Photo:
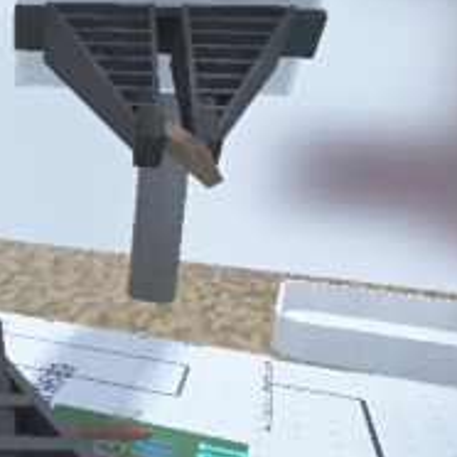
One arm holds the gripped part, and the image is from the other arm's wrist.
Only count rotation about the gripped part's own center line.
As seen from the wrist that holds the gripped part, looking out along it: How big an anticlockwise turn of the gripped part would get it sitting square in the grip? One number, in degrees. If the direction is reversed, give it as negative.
30.7
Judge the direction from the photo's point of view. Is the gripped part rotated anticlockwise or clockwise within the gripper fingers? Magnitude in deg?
30.7 degrees anticlockwise
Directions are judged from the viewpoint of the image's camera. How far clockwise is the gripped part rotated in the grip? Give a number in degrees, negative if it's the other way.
-30.7
